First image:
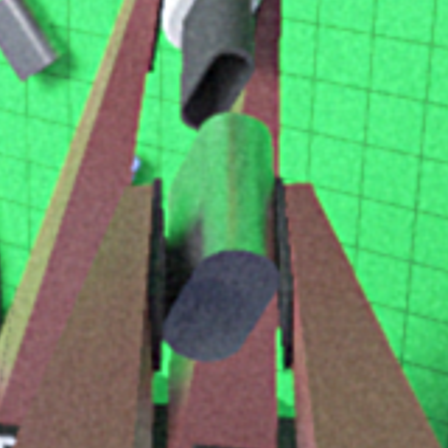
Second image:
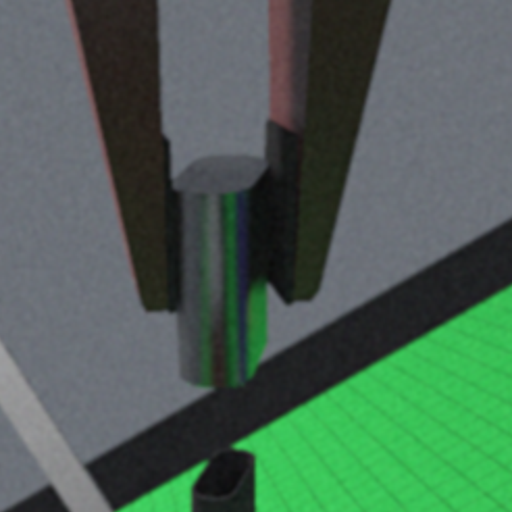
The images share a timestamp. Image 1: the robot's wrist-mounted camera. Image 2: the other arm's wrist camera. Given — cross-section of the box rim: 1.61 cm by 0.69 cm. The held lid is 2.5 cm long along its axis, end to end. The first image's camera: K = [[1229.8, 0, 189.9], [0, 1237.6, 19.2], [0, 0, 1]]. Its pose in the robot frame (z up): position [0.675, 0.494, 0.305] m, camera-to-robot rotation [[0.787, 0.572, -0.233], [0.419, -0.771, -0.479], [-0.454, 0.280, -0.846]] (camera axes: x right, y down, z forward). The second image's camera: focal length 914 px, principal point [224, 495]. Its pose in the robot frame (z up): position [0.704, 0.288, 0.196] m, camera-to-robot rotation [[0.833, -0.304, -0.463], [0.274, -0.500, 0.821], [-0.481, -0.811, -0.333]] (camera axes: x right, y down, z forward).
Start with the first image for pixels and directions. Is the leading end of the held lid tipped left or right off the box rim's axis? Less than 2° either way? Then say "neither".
neither
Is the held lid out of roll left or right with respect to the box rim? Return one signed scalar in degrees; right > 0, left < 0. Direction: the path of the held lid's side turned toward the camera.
-4
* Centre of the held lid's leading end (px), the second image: [224, 358]
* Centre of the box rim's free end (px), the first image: [216, 90]
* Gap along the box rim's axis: 18.1 mm
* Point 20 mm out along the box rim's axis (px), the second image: [222, 346]
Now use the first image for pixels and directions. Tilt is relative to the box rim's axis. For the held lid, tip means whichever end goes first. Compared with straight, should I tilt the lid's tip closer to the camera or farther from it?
Farther from the camera.
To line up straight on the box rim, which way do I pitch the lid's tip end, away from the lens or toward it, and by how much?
Away from the lens, 2°
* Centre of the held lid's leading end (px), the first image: [219, 166]
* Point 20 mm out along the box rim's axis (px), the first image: [217, 177]
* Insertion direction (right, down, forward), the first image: [0.01, -0.52, 0.85]
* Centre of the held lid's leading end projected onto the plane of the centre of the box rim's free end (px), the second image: [225, 471]
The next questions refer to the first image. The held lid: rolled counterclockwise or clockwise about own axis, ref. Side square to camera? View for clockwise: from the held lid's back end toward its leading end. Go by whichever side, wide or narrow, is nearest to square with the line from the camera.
Clockwise
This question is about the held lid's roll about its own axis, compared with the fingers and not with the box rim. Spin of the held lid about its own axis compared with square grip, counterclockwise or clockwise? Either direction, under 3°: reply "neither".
Clockwise
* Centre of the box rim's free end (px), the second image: [224, 472]
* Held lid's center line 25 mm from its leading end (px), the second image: [221, 173]
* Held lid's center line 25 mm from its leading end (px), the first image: [220, 307]
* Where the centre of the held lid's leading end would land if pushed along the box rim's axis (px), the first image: [218, 89]
